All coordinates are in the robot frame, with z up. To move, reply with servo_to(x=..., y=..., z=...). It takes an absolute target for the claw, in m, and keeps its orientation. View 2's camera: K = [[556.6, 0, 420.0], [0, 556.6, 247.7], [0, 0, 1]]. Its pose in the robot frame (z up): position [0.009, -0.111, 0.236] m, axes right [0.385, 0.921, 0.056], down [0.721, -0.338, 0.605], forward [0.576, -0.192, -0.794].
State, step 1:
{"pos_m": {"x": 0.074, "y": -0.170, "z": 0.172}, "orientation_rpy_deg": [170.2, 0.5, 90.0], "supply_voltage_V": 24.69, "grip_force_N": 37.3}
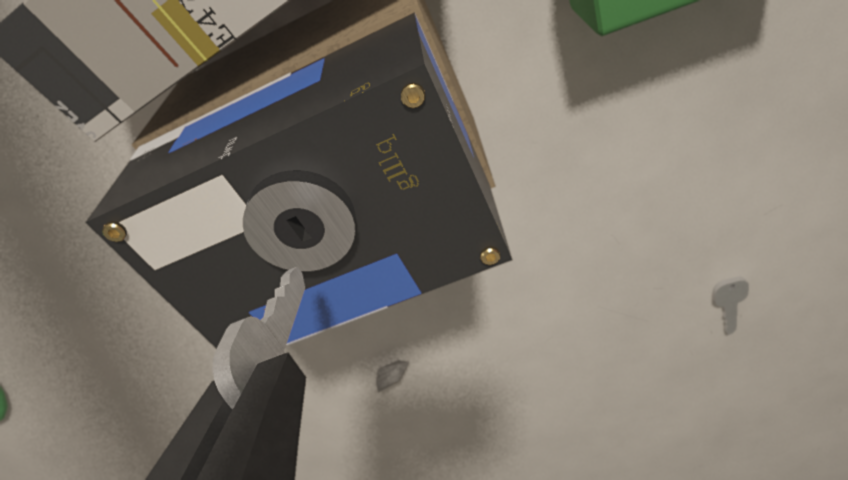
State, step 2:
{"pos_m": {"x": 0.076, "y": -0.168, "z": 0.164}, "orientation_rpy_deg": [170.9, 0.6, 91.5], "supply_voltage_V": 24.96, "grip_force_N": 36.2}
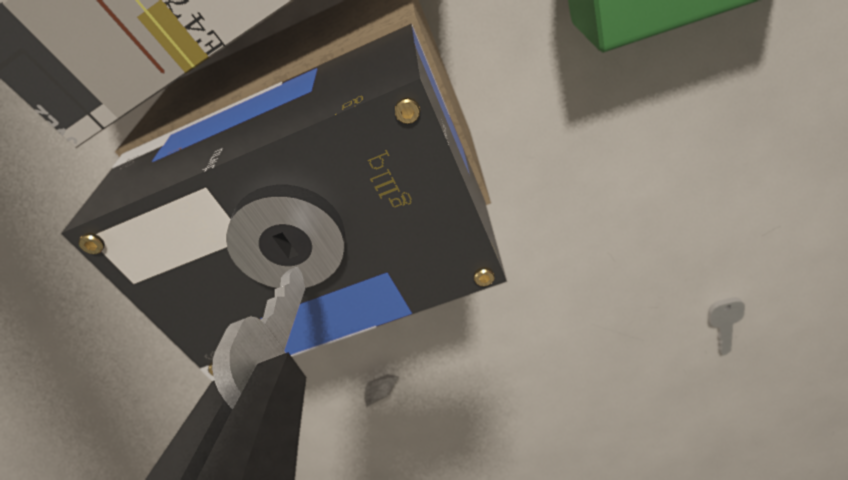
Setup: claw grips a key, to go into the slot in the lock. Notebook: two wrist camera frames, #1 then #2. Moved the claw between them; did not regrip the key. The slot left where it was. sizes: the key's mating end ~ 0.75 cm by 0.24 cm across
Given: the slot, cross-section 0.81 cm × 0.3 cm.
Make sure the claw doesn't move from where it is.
servo_to(x=0.076, y=-0.168, z=0.164)
